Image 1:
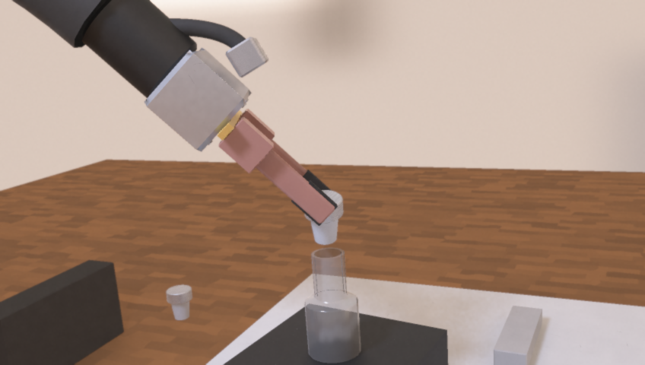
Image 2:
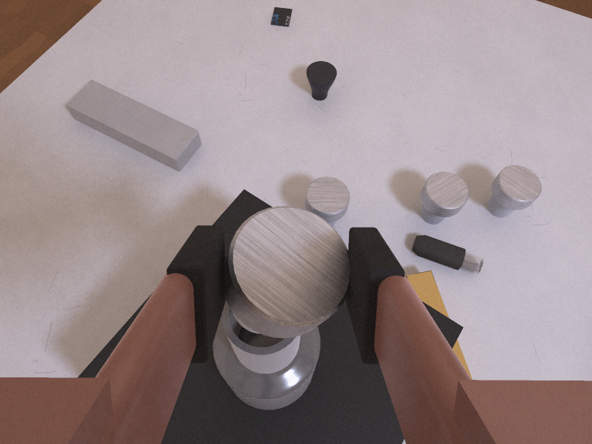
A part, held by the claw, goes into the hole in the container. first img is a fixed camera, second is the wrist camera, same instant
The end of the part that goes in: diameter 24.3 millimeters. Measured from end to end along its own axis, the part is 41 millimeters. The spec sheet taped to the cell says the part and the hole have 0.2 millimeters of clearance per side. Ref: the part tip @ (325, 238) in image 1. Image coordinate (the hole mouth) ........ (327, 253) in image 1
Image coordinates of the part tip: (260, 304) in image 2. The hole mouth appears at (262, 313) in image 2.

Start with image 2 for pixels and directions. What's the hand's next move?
Tilt the part's rear end 14° left and 3° away from the camera, pivoting on its leading end. Shift the part 1 mm away from the camera. Then guide it straight in.
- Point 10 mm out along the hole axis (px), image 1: (327, 242)
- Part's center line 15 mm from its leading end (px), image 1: (324, 224)
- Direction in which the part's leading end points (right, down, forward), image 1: [0.06, 0.88, 0.47]
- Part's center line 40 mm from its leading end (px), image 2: (292, 262)
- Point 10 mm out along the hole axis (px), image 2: (261, 305)
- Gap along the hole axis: 14 mm
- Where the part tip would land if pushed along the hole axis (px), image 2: (262, 316)
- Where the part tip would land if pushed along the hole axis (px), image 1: (326, 253)
